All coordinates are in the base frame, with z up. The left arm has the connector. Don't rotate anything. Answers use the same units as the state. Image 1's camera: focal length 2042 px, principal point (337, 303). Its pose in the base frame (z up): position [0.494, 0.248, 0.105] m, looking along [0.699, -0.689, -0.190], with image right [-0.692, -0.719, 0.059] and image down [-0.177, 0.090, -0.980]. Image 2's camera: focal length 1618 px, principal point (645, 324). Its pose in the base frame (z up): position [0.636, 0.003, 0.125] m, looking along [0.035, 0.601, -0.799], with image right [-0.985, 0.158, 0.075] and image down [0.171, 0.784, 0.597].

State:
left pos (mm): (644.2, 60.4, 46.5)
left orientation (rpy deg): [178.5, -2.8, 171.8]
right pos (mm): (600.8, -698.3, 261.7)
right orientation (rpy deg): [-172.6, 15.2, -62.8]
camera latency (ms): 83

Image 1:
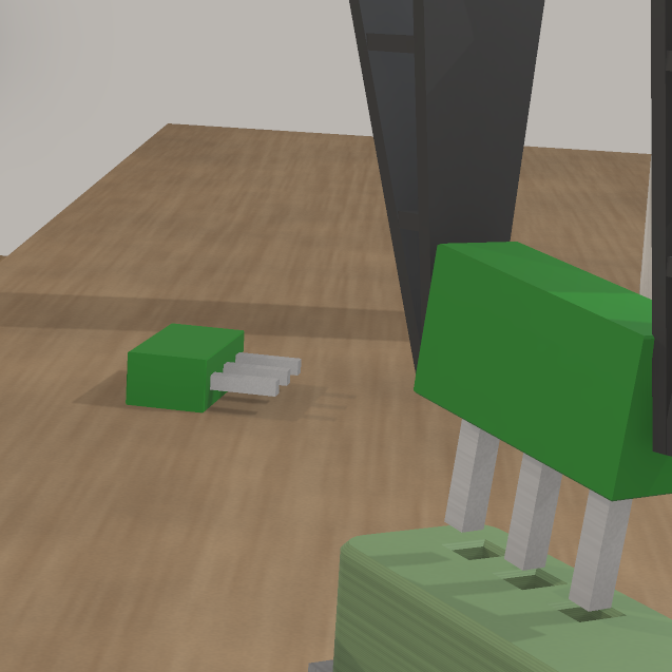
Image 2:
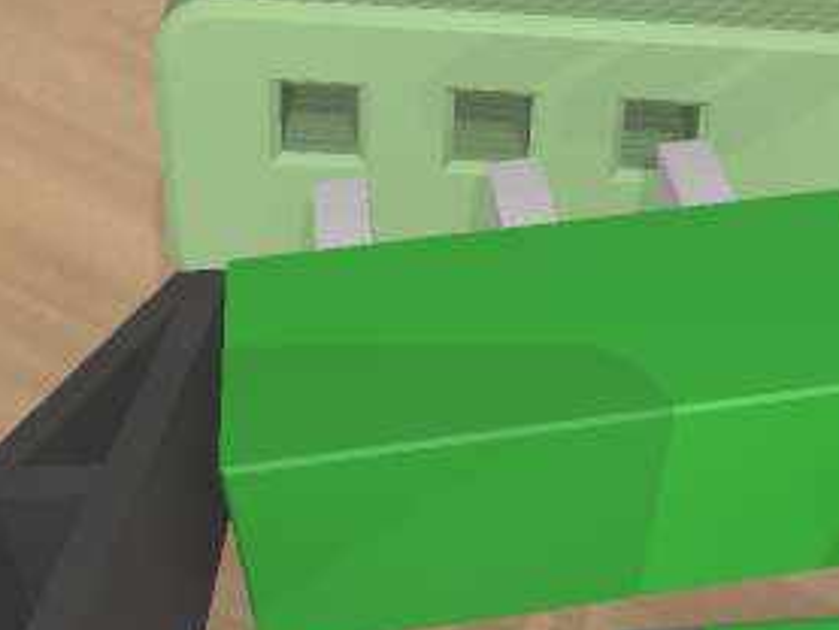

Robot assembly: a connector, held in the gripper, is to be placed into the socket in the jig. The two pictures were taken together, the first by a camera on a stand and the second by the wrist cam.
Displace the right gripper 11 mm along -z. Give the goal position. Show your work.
Now at (600.8, -698.3, 261.7)
Move by (0.0, 0.0, -11.0)
x: 600.8 + 0.0 = 600.8
y: -698.3 + 0.0 = -698.3
z: 261.7 - 11.0 = 250.7
Final answer: (600.8, -698.3, 250.7)
